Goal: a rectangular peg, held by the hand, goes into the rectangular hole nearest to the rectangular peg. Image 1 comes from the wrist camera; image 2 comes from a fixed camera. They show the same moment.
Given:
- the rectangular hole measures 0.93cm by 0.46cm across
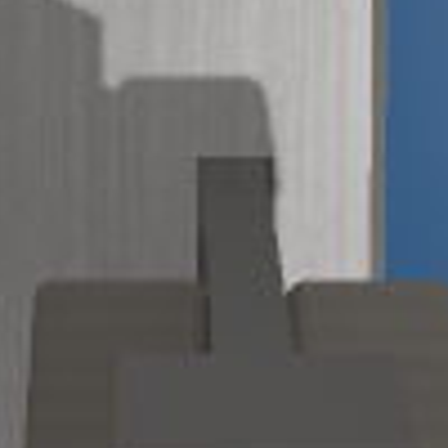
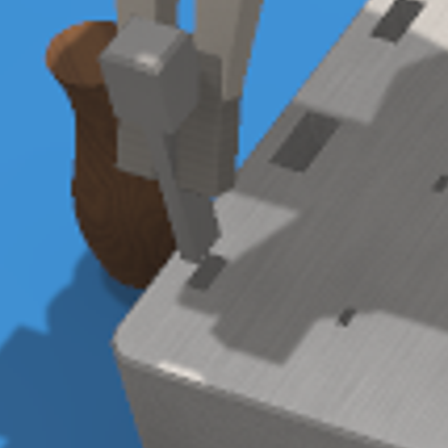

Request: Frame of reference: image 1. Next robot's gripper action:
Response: It's lined up and straight, so push it straight in.
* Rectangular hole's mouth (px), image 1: (236, 232)
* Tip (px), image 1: (237, 264)
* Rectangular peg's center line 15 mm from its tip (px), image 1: (244, 341)
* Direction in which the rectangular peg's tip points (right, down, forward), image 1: [0.00, -0.14, 0.99]
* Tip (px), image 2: (201, 247)
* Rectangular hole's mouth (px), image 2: (207, 272)
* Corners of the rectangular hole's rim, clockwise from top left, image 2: (209, 252), (230, 259), (205, 292), (184, 285)
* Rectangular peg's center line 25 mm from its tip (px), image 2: (174, 150)
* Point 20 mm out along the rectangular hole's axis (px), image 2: (186, 196)
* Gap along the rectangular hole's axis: 6 mm
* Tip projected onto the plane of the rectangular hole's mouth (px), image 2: (208, 271)
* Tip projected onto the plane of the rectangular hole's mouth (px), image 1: (236, 236)
